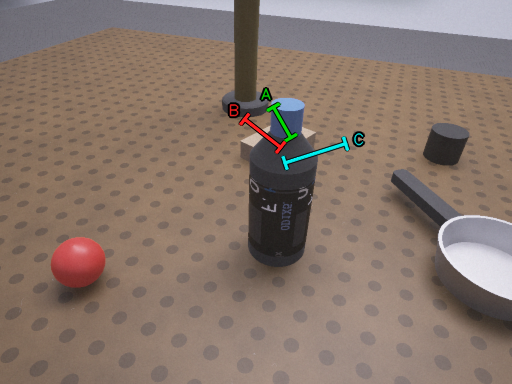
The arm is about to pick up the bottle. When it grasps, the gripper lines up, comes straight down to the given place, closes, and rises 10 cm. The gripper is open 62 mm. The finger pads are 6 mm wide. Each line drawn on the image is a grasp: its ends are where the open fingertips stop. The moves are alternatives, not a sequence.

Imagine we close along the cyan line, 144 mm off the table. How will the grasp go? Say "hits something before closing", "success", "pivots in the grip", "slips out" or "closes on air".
closes on air

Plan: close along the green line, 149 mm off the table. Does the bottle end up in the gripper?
Yes
